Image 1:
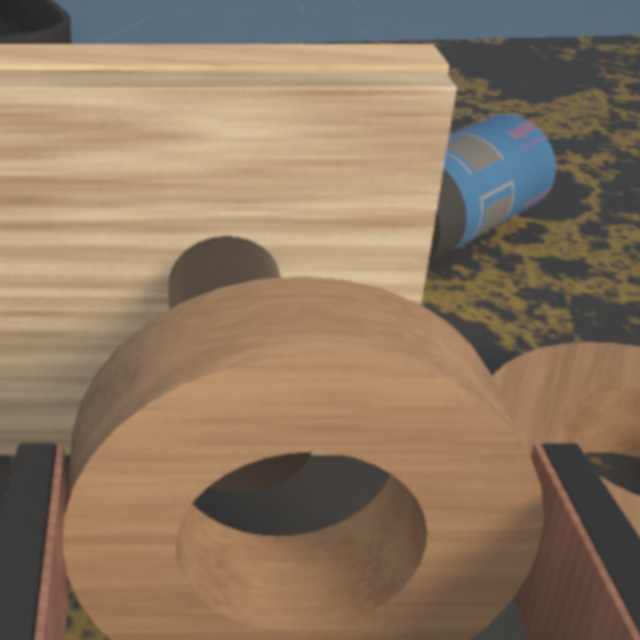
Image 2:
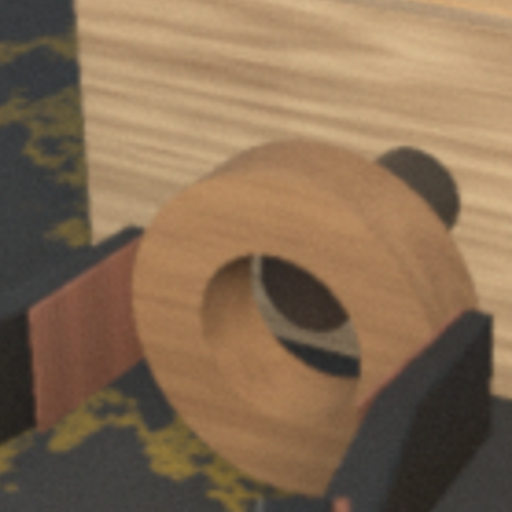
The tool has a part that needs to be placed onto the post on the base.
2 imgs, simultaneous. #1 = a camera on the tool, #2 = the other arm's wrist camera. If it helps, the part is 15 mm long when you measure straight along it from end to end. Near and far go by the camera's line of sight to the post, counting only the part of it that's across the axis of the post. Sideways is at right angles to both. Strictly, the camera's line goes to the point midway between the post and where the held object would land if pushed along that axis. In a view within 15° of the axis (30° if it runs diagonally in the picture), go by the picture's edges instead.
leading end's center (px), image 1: (284, 455)
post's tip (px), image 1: (244, 440)
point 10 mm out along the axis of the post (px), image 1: (251, 494)
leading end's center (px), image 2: (328, 297)
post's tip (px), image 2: (307, 281)
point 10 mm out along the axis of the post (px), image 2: (276, 306)
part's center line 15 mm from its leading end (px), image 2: (280, 338)
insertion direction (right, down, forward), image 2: [0.49, -0.33, 0.80]
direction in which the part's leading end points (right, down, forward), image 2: [0.49, -0.34, 0.80]
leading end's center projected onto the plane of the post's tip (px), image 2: (334, 292)
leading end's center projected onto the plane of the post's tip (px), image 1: (282, 444)

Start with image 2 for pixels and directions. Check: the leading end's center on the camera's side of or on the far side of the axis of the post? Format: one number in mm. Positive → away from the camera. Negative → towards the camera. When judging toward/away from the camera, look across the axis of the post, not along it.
-3.0

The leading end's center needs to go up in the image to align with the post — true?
yes

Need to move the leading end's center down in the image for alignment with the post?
no

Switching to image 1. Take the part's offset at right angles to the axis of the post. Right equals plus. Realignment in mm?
-5.0 mm

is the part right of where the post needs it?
yes
